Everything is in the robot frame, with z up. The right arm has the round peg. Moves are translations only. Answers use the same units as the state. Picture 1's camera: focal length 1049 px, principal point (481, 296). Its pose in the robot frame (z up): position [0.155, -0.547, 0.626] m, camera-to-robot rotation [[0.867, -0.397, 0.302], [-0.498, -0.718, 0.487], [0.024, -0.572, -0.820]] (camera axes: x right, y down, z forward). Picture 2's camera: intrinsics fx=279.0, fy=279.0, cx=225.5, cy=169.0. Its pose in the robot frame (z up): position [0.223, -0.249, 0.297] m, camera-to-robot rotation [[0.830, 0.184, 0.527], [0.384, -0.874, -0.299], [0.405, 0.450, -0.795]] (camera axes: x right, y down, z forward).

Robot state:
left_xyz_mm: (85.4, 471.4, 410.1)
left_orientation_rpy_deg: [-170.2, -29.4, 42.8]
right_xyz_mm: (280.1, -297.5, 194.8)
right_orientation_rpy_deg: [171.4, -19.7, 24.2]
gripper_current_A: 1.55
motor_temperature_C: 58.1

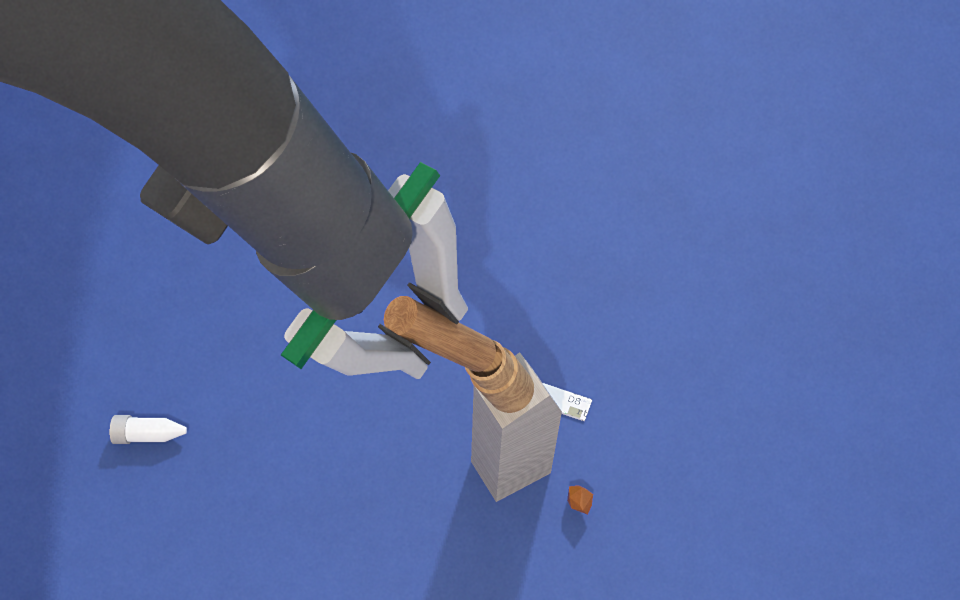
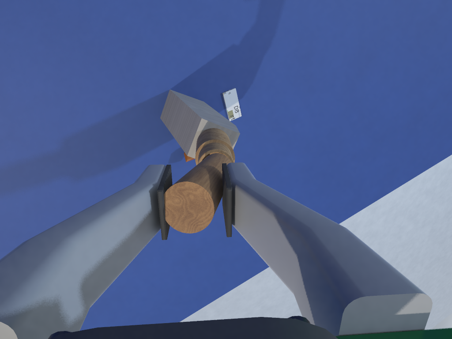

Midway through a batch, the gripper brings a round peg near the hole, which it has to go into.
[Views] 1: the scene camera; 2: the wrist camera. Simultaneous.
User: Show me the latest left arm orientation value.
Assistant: [-170.2, -29.4, 42.8]
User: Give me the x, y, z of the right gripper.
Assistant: (280.1, -297.5, 194.8)
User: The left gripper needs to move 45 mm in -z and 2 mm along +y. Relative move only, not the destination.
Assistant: (0.0, 2.0, -45.0)
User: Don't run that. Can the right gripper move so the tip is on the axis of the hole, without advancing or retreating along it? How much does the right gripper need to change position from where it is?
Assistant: (0.0, -1.2, 0.0)
